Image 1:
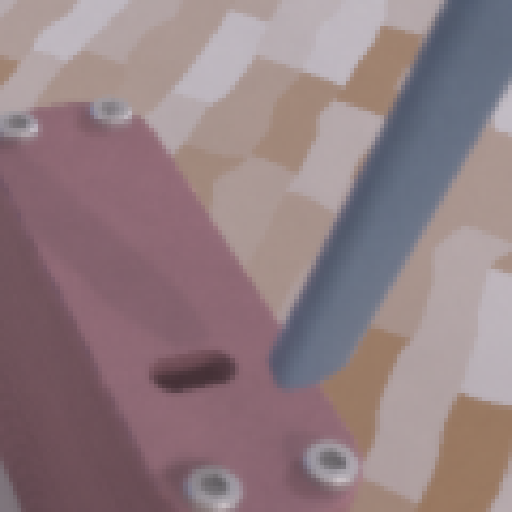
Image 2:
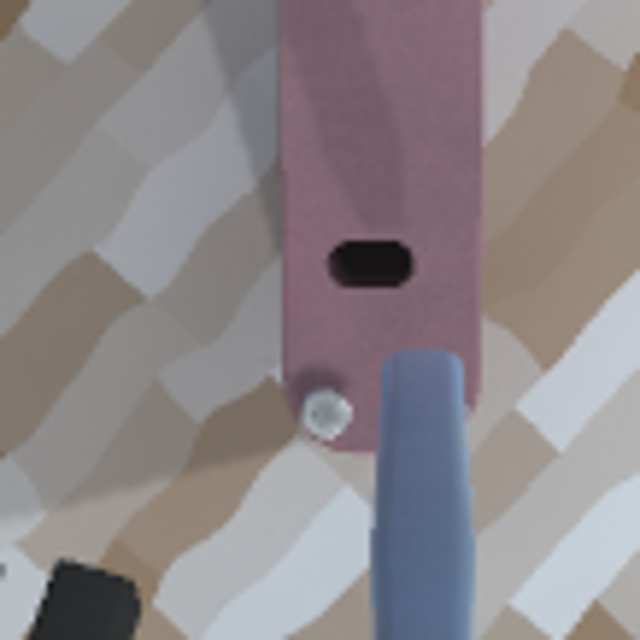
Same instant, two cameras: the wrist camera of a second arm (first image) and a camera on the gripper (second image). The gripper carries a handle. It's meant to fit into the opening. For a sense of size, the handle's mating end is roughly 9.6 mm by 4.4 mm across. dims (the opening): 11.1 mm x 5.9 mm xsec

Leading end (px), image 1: [297, 378]
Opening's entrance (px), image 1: [193, 370]
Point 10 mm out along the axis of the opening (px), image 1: [206, 309]
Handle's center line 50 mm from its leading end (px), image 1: [474, 50]
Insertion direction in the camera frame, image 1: [-0.03, 0.69, 0.72]
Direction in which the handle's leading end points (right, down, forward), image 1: [-0.10, 0.54, 0.84]
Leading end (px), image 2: [422, 359]
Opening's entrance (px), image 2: [370, 264]
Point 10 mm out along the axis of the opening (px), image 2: [367, 267]
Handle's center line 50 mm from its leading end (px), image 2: [422, 506]
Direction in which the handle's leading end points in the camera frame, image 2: [0.00, -0.34, 0.94]
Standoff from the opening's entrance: 8.1 mm
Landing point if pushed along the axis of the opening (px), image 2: [423, 354]
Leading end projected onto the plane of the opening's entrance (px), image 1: [283, 427]
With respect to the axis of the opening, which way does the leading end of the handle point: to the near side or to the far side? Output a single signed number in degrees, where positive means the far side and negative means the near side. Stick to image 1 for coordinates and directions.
9
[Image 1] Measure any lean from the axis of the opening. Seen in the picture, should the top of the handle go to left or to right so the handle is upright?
left
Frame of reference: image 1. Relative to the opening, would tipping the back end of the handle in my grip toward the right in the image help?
No
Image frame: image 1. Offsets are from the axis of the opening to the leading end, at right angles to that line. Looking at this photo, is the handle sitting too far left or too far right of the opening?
It's sitting too far right.
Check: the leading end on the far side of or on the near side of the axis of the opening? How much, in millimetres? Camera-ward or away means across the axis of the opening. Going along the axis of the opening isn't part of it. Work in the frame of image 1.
Near side, 5.6 mm
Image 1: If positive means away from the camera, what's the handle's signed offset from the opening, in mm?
-5.6 mm
